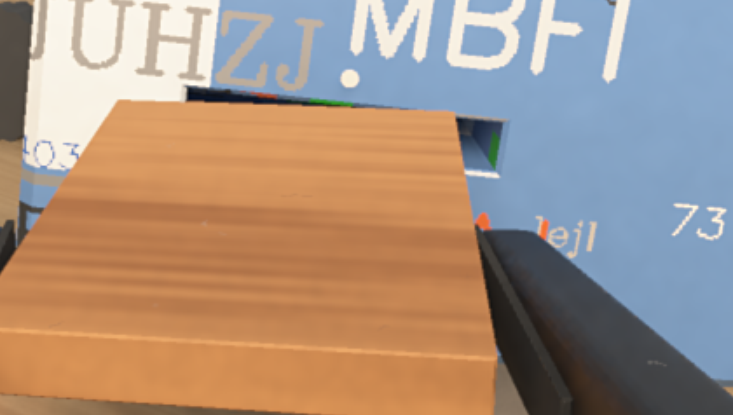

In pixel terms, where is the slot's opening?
(342, 131)
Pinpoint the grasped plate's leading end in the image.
(282, 127)
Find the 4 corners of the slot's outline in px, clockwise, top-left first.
(186, 89), (504, 124), (496, 172), (181, 138)
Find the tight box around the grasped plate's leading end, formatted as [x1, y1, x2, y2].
[118, 98, 454, 157]
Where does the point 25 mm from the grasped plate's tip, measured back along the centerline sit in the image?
(263, 209)
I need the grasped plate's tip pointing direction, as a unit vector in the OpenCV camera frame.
[0.14, -0.28, 0.95]
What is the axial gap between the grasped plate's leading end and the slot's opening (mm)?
10.1
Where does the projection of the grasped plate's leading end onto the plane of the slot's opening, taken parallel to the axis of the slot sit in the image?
(278, 103)
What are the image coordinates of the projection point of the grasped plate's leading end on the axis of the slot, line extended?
(350, 156)
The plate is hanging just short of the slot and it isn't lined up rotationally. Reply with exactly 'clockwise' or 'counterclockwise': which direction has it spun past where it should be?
counterclockwise
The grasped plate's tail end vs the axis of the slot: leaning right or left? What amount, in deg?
6.7 degrees left
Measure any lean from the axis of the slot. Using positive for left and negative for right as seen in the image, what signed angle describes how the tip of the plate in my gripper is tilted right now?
-6.7°
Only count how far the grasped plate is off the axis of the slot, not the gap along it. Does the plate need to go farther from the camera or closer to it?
Farther from the camera, by 5.0 mm.
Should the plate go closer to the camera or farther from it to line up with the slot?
Farther
